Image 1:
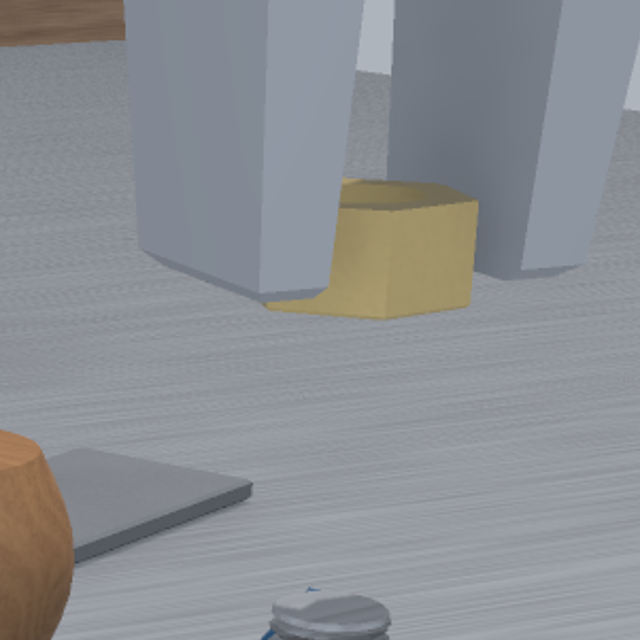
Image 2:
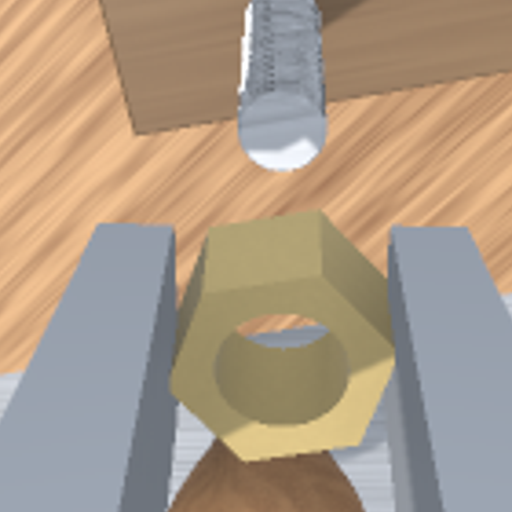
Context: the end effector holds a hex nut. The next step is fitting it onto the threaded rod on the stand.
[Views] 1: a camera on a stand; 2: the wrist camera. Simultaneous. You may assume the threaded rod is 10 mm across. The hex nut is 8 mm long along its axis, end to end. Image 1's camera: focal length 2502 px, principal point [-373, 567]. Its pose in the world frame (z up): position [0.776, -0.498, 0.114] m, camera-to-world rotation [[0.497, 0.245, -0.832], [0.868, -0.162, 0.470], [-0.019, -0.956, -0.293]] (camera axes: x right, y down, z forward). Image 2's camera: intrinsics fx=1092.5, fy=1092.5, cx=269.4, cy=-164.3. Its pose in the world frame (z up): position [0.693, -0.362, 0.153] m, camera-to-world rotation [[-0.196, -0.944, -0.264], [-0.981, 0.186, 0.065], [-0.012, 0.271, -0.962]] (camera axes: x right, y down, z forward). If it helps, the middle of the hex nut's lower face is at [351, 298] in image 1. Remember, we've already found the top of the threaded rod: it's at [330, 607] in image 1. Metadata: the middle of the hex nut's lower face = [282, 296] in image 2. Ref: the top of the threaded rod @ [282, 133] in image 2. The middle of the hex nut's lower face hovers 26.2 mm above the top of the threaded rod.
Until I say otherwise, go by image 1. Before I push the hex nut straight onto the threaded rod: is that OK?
Yes. It's lined up and straight, so guide it straight on.
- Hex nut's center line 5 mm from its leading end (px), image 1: [356, 237]
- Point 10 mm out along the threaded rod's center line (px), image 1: [338, 492]
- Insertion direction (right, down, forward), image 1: [0.02, 0.96, 0.29]
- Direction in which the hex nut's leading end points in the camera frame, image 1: [0.02, 0.96, 0.29]
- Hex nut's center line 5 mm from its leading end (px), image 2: [282, 338]
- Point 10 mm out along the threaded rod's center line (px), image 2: [282, 187]
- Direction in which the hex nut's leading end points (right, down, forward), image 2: [0.02, -0.27, 0.96]
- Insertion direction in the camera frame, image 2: [0.01, -0.27, 0.96]
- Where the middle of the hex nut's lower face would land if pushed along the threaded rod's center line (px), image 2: [283, 132]
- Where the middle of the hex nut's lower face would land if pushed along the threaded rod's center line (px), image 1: [331, 608]
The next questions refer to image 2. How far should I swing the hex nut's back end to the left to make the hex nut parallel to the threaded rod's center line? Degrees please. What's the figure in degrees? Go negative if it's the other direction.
-0.3
